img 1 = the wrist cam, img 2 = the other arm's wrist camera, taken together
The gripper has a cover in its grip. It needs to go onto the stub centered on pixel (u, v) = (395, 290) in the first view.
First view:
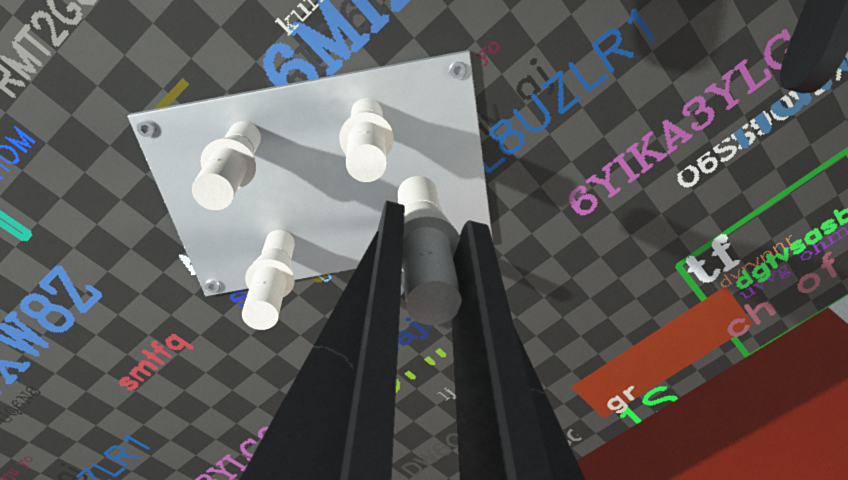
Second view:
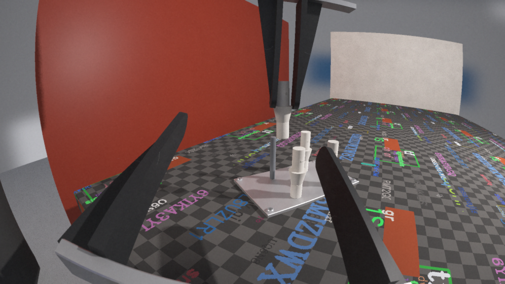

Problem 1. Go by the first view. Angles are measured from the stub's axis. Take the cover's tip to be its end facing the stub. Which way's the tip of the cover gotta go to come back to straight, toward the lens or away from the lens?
Away

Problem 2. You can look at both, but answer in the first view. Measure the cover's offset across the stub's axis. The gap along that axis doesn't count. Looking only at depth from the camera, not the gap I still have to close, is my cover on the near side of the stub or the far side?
It's on the near side.

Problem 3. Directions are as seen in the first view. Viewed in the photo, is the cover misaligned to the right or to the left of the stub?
Right

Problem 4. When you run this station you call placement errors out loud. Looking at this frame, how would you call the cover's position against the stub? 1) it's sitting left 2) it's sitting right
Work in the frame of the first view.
2
